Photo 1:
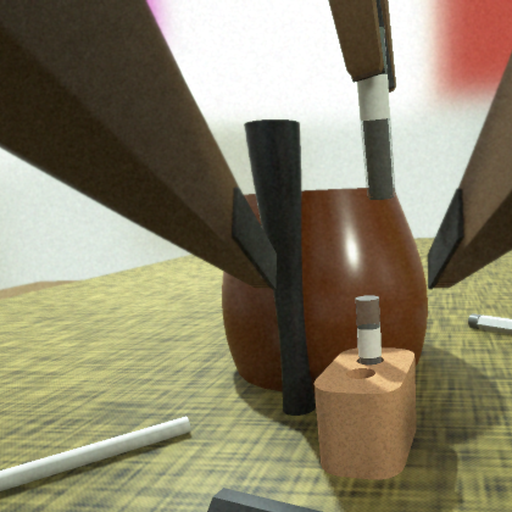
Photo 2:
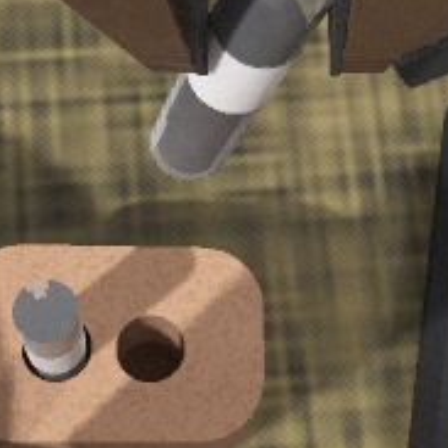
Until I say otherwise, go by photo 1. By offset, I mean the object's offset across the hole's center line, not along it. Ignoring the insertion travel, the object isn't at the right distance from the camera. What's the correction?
Move it farther from the camera.
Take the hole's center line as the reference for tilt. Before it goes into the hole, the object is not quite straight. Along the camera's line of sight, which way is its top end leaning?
Toward the camera
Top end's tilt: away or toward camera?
toward
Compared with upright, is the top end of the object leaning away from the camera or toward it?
toward
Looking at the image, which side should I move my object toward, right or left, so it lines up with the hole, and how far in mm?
Left, 10.5 mm
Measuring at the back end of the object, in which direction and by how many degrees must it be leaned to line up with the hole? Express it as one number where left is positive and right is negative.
-3°
